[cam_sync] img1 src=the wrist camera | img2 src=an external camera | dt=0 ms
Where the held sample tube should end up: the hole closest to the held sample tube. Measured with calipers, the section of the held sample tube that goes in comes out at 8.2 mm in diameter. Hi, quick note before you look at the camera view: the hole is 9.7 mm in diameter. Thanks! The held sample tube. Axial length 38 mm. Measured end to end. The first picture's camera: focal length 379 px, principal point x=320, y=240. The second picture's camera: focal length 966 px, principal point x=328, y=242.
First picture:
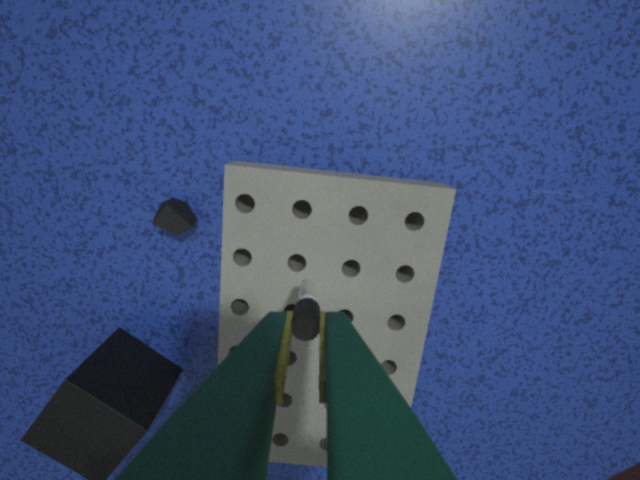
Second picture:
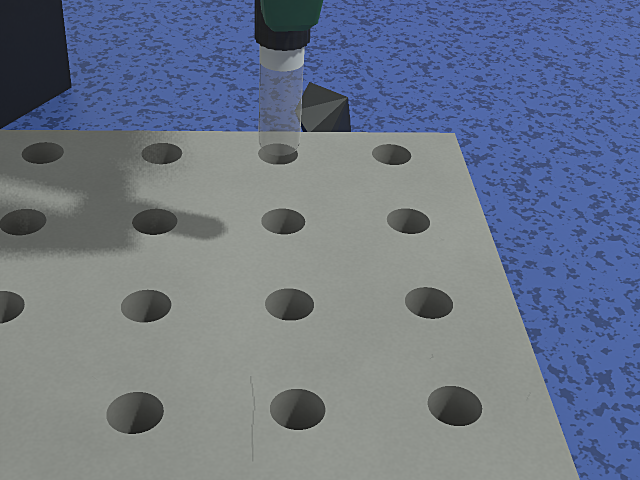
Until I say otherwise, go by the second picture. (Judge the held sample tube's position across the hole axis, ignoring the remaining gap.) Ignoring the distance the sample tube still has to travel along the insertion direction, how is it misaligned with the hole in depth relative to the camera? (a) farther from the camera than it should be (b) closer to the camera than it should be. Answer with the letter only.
b
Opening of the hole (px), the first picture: x=296, y=263
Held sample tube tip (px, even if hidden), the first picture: x=309, y=286
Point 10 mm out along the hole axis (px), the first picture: x=295, y=269
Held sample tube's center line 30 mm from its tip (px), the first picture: x=306, y=318
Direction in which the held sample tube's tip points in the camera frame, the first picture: [0.01, -0.28, 0.96]
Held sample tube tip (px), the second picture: x=279, y=145
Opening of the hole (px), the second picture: x=283, y=221
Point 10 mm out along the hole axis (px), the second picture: x=284, y=183
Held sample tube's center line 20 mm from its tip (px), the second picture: x=281, y=53
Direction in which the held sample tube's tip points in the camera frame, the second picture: [-0.06, 0.80, 0.60]
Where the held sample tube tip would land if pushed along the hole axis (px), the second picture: x=276, y=241
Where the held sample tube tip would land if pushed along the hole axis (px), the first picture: x=310, y=267
